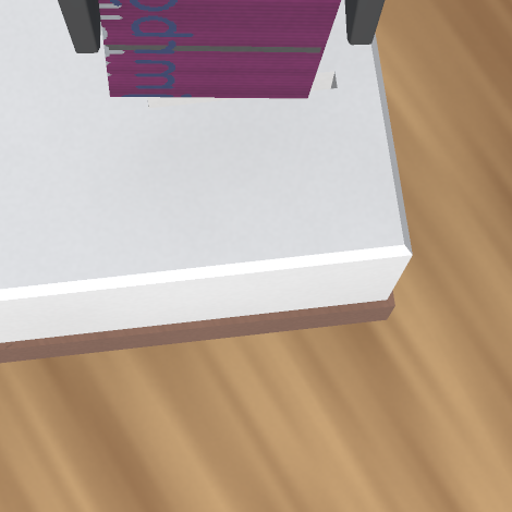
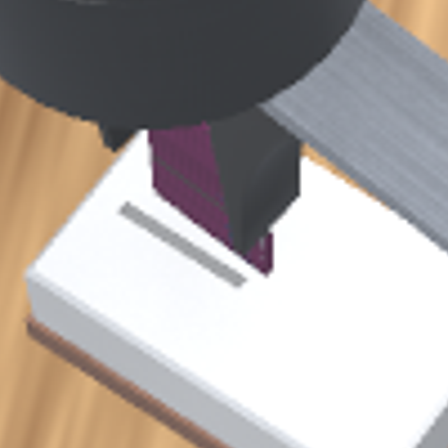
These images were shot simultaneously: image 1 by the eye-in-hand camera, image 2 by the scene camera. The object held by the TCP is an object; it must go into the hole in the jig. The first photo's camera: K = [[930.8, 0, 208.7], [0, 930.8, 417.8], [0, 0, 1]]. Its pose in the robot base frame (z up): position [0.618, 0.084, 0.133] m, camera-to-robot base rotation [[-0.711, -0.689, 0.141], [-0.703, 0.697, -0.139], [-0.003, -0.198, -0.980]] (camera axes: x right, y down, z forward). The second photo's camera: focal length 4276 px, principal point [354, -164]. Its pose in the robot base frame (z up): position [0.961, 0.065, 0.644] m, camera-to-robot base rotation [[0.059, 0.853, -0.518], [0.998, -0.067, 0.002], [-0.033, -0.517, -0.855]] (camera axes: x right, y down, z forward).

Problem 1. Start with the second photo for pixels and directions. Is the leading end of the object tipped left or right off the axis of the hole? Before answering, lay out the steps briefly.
Leading end at [213, 230]
30 mm back along its center line: [205, 128]
If it were straight, that would be at [201, 145]
The difference has a component of 5.8 px right
At about 6.53 px/mm, that's 5.8 / 6.53 = 0.9 mm
Its top leans asin(0.9 / 30) = 2° that way, so its leading end points left
=> Left
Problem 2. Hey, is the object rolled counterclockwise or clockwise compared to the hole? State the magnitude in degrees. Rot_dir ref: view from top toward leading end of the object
Clockwise, 6°
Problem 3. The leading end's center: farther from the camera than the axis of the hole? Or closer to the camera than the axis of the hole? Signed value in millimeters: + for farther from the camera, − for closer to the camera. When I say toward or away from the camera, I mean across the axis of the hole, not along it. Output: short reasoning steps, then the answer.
The second photo: leading end at [213, 230], hole at [182, 245]
The first photo: leading end at [209, 90], hole at [242, 89]
Let g be the gap along the axis, d the offset away from the second photo's camera, and s the offset to the right in the second photo
s ≈ 5.3 mm
In the second photo it looks 1.4 mm out along the axis: 0.44 g + 0.9 d - 0.01 s = 1.4
In the first photo it looks -0.3 mm out along the axis: 0.51 g - 0.5 d - 0.69 s = -0.3
Solving: g = 5.5 mm, d = -1.1 mm
=> -1.1
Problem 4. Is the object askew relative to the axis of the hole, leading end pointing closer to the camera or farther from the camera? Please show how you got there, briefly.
Leading end at [213, 230]
30 mm back along its center line: [205, 128]
If it were straight, that would be at [201, 145]
The difference has a component of 16.4 px farther from the camera
At about 5.8 px/mm, that's 16.4 / 5.8 = 2.8 mm
Its top leans asin(2.8 / 30) = 5° that way, so its leading end points closer to the camera
=> Closer
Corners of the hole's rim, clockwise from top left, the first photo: [146, 91], [334, 71], [337, 88], [148, 108]
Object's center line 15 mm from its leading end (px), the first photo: [216, 23]
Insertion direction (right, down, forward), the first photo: [0.00, 0.20, 0.98]
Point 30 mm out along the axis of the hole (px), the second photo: [169, 160]
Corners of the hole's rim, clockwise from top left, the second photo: [126, 200], [247, 278], [239, 289], [117, 212]
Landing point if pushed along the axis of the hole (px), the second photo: [215, 246]
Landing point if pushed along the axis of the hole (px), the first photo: [209, 113]
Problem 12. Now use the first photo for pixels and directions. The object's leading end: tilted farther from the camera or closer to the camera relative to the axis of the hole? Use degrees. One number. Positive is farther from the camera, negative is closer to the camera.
5
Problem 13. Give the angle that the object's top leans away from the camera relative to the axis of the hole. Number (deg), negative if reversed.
-5
